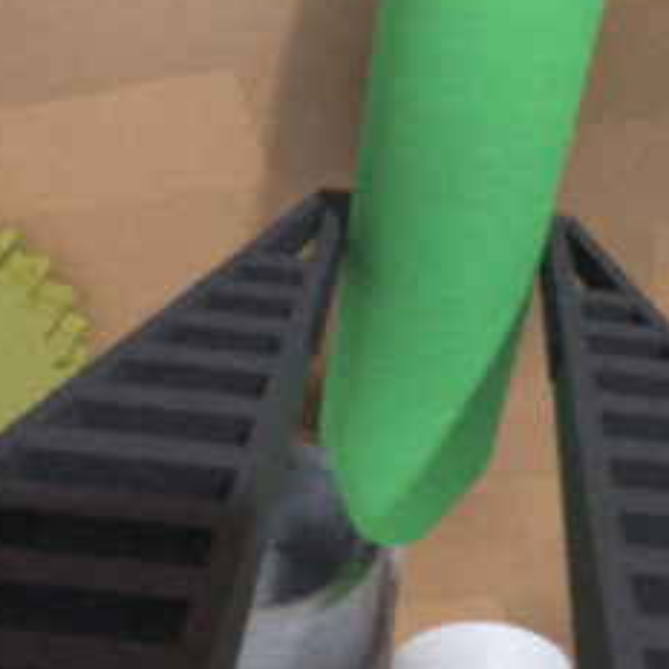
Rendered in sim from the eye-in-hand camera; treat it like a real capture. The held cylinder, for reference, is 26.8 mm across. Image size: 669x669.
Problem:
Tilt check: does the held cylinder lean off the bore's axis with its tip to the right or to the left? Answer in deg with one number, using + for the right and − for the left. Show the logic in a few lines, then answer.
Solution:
Tip at (391,512)
50 mm back along its center line: (445,235)
If it were straight, that would be at (420,262)
The difference has a component of 28.7 px to the right
At about 7.46 px/mm, that's 28.7 / 7.46 = 3.8 mm
Its back end leans asin(3.8 / 50) = 4° that way, so its tip points to the left
=> -4
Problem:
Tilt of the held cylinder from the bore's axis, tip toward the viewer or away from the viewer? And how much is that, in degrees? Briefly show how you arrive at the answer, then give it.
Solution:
If it were straight, the held cylinder would be seen about 37° from end-on
It's seen about 46° from end-on
Its back end leans 46 - 37 = 9° away from the viewer, so its tip points toward the viewer
=> 9° toward
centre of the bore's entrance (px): (272,516)
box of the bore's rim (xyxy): [183, 448, 359, 597]
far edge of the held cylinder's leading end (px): (390,481)
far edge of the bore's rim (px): (281,448)
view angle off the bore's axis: 37°
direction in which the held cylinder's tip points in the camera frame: [-0.17, 0.91, 0.38]
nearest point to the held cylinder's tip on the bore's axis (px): (272,504)
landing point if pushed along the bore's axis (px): (390,524)
